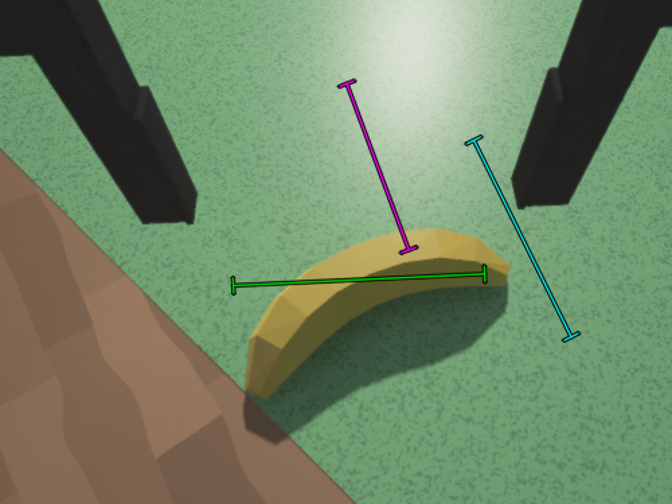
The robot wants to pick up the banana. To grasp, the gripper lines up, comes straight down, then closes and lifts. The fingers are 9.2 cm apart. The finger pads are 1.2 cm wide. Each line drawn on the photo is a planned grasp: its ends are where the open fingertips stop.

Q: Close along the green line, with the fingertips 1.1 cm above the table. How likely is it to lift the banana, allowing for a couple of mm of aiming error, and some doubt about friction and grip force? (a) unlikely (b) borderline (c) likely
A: a
